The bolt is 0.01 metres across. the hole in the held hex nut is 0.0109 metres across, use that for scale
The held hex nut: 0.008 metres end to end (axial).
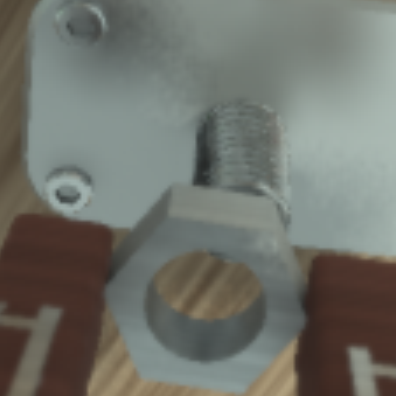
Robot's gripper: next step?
Tilt the held hex nut's tail end 12° away from the camera, pivoting on its leading end. Shift the held hex nut 3 mm right and 2 mm toward the camera. Then guide it straight on.

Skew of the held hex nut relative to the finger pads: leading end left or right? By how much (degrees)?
0°
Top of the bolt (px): (240, 224)
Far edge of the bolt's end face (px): (238, 265)
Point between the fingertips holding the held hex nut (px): (205, 296)
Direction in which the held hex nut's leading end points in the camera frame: [-0.01, -0.31, 0.95]
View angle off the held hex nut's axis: 24°
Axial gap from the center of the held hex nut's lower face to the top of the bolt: 5 mm
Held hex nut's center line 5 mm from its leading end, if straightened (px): (207, 300)
